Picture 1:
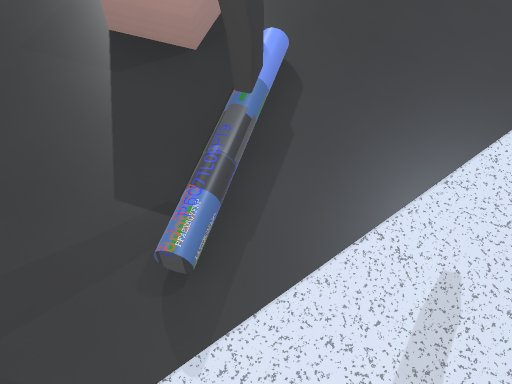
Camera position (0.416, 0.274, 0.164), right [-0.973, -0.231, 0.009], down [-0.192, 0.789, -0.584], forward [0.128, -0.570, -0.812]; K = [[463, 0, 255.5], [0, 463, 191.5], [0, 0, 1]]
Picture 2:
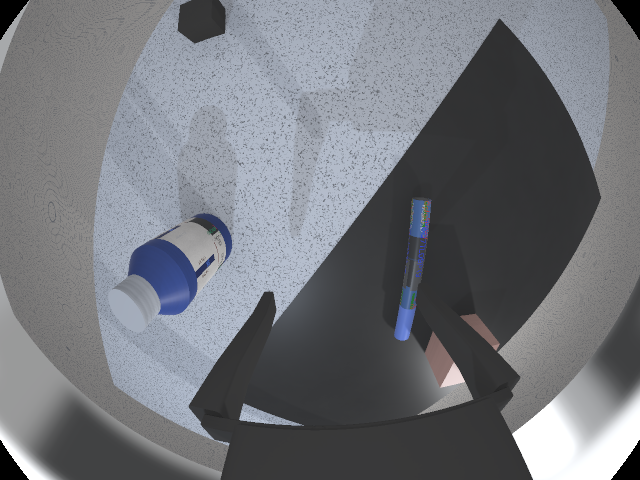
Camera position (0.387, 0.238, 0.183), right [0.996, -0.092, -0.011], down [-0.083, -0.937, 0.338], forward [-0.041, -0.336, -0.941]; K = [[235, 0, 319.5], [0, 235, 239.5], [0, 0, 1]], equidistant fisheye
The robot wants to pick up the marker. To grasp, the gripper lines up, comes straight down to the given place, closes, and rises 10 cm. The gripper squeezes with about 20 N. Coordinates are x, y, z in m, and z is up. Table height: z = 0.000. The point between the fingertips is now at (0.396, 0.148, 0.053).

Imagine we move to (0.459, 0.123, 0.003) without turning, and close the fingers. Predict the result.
It's held firmly, and lifts cleanly.
